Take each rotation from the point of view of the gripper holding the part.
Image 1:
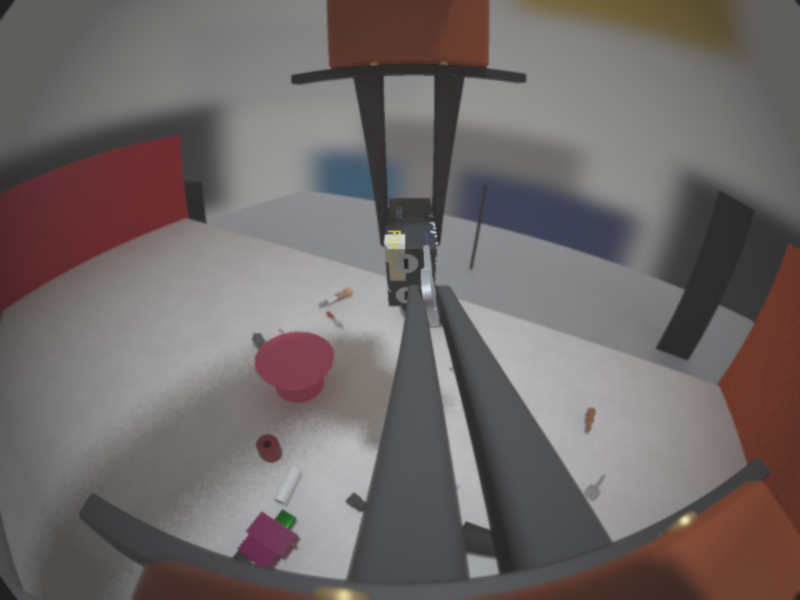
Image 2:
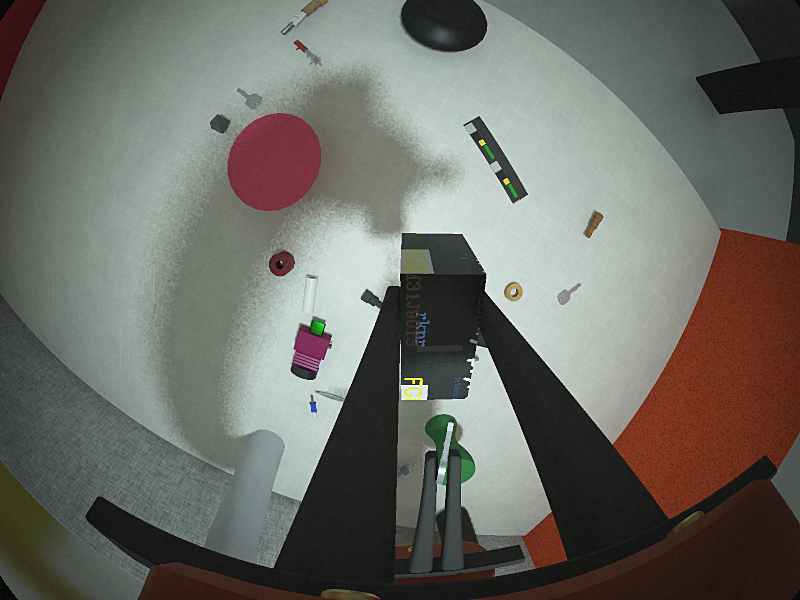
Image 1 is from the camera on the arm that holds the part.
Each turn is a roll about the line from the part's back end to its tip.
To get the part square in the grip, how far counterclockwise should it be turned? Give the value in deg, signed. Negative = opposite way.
-15
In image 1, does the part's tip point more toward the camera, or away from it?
Away
